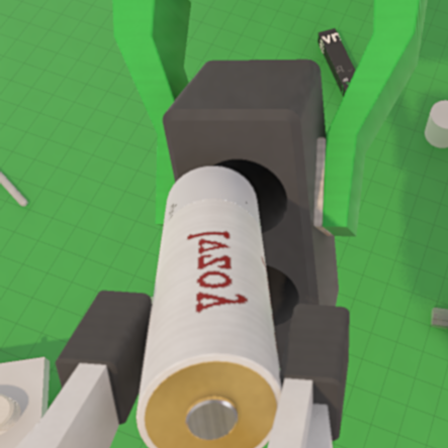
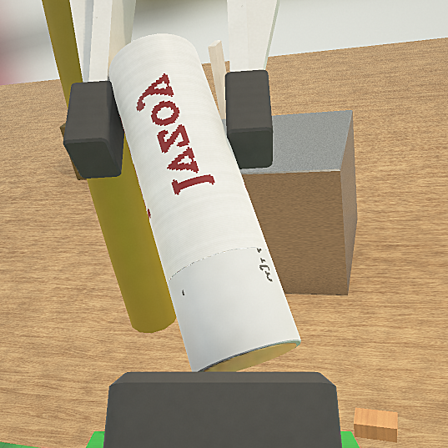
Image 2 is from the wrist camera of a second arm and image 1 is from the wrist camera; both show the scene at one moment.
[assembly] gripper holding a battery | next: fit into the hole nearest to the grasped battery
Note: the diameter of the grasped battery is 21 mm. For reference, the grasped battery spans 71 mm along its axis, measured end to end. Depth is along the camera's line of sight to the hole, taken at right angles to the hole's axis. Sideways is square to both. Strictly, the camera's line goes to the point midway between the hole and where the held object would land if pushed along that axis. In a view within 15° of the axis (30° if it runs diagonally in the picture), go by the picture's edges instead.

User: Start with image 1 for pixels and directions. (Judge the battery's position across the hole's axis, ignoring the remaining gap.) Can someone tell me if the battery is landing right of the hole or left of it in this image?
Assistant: It's landing left of it.

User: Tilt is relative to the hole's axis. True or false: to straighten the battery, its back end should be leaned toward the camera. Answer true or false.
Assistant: false

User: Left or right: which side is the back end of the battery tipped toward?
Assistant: Right

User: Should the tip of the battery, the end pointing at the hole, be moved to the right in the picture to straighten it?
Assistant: Yes
